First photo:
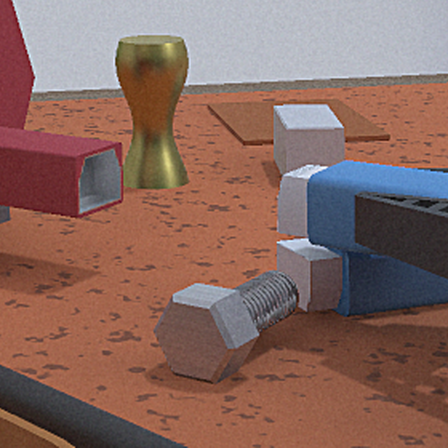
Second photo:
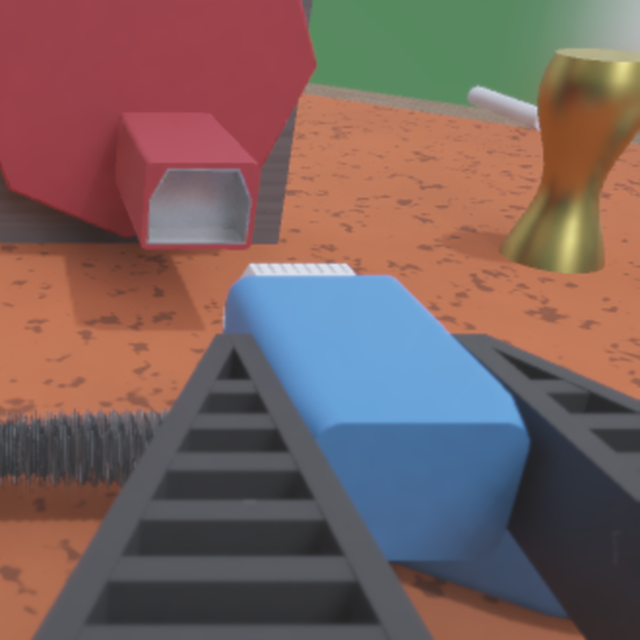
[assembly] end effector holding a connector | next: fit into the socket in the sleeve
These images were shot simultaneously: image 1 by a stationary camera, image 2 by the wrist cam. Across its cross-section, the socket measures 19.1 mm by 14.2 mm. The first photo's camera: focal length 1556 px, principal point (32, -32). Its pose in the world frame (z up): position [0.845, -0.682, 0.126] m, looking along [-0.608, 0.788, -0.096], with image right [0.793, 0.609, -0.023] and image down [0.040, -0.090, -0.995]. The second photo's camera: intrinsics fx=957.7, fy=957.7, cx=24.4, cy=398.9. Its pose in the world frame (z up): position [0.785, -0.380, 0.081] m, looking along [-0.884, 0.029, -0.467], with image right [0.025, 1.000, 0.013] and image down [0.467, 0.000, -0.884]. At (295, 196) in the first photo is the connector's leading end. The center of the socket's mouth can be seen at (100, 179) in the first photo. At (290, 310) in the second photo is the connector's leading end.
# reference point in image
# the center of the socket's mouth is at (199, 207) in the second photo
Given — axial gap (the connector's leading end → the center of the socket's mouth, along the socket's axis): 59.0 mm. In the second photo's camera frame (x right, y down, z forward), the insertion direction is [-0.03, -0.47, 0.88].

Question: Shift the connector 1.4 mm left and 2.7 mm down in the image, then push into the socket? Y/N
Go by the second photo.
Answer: Yes. It's already straight, so go ahead.
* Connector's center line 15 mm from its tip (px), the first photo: (349, 204)
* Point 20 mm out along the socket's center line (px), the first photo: (161, 189)
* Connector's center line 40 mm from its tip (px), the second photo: (386, 458)
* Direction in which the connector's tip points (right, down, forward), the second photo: [0.00, -0.46, 0.89]
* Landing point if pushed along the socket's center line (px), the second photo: (208, 193)
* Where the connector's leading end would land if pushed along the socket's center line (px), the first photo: (102, 168)

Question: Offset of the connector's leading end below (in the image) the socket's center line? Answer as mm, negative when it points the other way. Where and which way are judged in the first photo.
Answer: -3.0

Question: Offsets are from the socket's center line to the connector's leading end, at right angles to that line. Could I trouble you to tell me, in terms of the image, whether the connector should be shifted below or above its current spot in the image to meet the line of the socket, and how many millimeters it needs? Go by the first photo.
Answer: Below, 3.0 mm
